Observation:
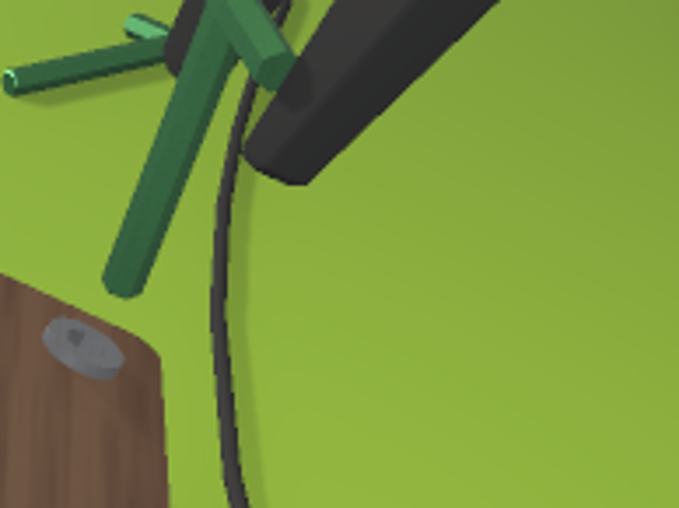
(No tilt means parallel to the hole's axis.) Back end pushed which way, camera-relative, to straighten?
Away from the camera.
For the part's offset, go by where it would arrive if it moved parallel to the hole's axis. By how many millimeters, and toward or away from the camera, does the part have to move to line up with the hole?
5.1 mm toward the camera.
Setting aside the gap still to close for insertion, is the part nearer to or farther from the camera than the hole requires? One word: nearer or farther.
farther
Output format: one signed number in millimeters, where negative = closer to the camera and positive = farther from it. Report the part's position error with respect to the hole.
5.1
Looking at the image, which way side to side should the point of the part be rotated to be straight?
Left
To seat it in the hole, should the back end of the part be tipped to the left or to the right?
right
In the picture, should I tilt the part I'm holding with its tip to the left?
Yes
